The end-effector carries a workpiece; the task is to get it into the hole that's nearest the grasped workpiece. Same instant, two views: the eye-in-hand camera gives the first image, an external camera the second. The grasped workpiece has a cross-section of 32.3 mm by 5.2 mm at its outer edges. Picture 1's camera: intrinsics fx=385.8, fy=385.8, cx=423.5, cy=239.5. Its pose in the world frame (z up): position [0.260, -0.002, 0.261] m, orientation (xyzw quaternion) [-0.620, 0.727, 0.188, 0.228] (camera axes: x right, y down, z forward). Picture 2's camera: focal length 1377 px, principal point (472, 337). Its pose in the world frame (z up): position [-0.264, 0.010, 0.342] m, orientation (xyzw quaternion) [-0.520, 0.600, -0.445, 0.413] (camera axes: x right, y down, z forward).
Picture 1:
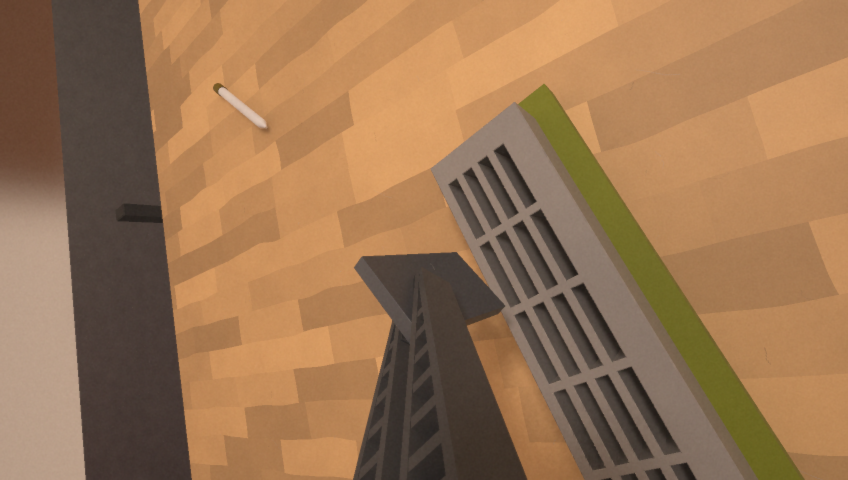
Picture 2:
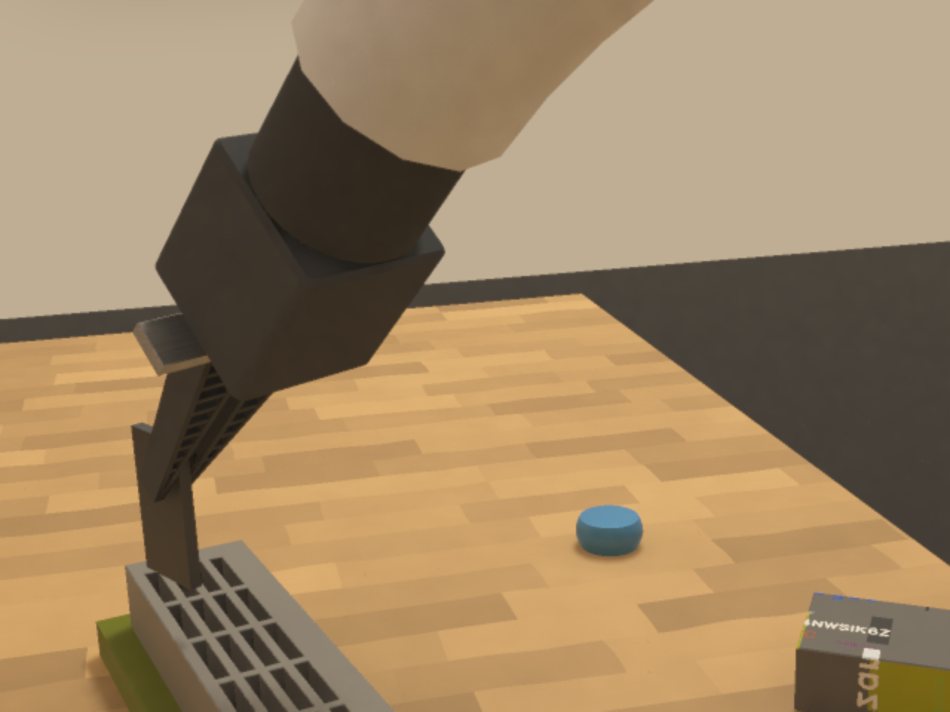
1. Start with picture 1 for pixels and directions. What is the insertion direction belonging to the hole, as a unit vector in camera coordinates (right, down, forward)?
[0.56, 0.01, 0.83]
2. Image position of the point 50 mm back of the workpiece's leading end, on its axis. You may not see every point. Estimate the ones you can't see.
(407, 295)
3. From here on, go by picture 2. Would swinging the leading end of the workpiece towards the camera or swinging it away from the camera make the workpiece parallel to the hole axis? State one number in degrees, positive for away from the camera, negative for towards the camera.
0
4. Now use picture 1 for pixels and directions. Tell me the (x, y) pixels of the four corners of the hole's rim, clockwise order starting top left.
(479, 246), (488, 240), (520, 302), (510, 307)
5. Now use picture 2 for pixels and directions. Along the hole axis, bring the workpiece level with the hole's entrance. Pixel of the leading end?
(178, 623)
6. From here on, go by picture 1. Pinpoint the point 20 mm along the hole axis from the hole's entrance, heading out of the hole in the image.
(480, 276)
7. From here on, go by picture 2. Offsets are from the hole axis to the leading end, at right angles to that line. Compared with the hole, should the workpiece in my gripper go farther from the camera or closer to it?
It should go farther from the camera.
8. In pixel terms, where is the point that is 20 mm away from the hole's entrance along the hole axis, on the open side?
(179, 575)
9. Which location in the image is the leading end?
(174, 576)
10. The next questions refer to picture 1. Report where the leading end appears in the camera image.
(476, 282)
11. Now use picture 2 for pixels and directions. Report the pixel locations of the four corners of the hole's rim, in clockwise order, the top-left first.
(166, 606), (180, 603), (202, 635), (188, 638)
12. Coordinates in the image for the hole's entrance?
(184, 620)
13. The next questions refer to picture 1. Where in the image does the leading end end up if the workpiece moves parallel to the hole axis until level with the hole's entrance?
(495, 278)
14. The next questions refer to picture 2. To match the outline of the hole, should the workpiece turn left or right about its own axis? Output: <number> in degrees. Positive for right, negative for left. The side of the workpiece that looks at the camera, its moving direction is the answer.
-17
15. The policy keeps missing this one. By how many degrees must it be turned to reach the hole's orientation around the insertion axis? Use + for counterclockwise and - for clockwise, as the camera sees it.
-17°
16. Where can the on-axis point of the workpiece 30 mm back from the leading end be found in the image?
(166, 507)
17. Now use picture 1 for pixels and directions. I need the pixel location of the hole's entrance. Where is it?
(499, 273)
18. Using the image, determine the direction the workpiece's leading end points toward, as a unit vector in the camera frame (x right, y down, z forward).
[0.57, 0.00, 0.82]
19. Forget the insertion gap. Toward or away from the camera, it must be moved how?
Toward the camera
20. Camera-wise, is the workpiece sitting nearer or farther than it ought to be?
farther
